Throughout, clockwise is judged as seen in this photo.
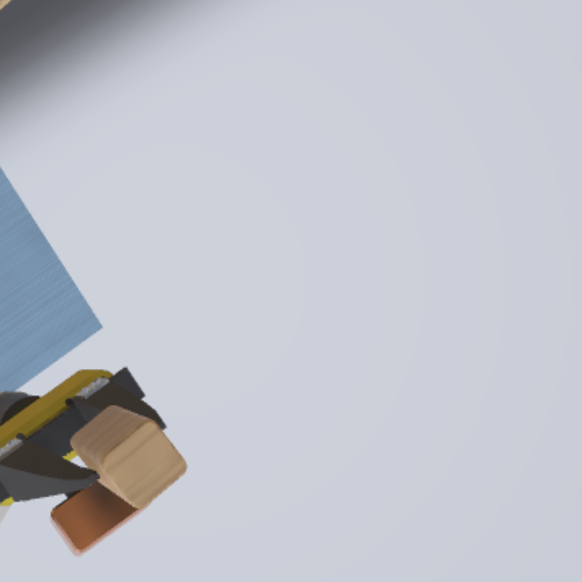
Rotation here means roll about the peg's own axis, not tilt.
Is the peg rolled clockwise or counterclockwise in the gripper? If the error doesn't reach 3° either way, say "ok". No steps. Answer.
counterclockwise
